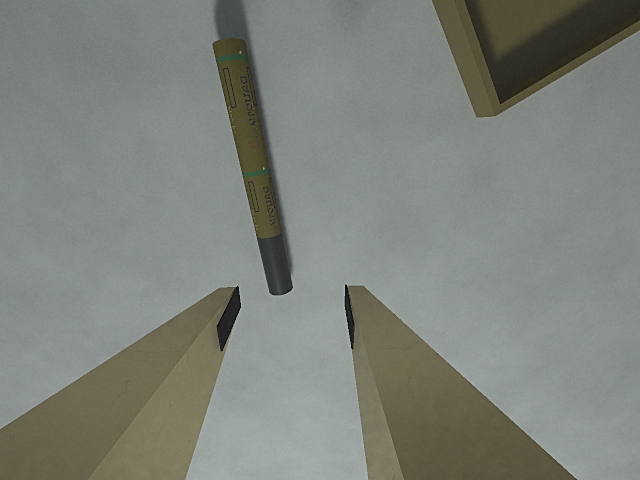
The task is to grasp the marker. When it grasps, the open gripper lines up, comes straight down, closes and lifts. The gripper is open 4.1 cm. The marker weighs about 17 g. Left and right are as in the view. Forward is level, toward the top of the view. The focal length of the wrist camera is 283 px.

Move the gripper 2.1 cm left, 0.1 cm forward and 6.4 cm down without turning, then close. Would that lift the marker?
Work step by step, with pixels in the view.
Open fingertips: (231, 235) and (300, 234)
Their height above the table: 1.4 cm
Way in: clear.
The fingers overlap it by 0.3 cm from their tips.
They meet a corner or a slope.
That's too steep for friction to hold.
Answer: No

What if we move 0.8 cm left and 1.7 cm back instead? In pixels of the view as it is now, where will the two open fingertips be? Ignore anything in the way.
(224, 331) and (324, 329)

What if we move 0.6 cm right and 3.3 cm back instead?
(262, 362) and (356, 360)

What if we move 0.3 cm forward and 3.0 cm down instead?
(254, 256) and (339, 255)

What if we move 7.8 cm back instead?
(256, 432) and (339, 430)

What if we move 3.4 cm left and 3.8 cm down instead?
(191, 255) and (271, 254)

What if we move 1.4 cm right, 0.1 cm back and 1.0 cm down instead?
(279, 285) and (374, 284)

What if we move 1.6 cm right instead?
(280, 295) and (385, 294)
